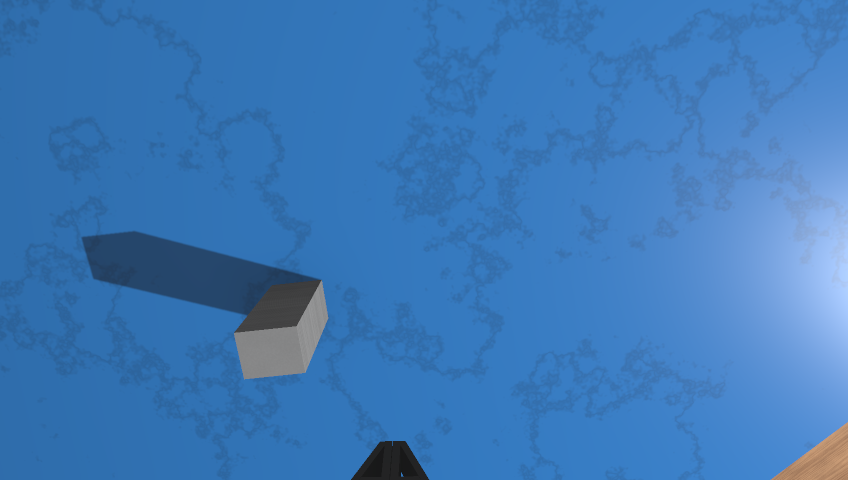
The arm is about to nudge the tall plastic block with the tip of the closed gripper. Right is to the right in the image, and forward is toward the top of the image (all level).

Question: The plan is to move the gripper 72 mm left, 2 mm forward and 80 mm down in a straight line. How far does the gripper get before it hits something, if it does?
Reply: About 99 mm
